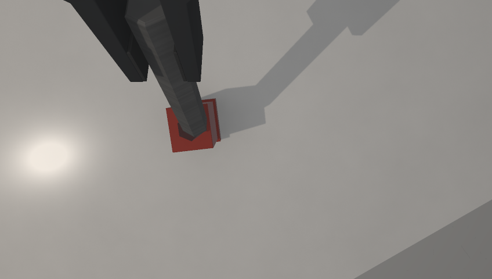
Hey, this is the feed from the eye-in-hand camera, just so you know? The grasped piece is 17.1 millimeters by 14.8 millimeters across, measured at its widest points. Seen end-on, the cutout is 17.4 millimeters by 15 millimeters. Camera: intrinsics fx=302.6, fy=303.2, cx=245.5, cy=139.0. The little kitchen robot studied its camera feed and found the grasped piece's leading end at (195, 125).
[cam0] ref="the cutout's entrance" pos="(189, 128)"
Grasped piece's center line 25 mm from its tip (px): (188, 107)
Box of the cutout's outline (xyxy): [177, 115, 201, 140]
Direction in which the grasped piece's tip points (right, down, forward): [0.00, 0.35, 0.94]

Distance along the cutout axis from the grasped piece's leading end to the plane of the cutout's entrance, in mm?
Hard to tell from nearly end-on: about 0 to 14 mm. A side view would help.
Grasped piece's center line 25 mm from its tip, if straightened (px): (188, 130)

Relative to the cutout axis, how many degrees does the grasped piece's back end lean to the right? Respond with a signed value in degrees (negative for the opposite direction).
-1

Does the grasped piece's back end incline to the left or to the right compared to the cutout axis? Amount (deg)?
1 degree left

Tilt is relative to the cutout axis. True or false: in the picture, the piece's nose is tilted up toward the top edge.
False

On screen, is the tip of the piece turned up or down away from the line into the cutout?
down

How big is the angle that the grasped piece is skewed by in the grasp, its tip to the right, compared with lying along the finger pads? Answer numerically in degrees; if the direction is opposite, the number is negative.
0

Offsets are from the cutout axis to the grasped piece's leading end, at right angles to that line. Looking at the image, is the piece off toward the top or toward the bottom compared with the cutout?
It's off toward the top of the image.

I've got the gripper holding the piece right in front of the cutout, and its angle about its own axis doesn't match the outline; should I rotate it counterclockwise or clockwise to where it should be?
Rotate it 7° counterclockwise.

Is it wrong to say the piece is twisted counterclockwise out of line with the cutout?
Yes
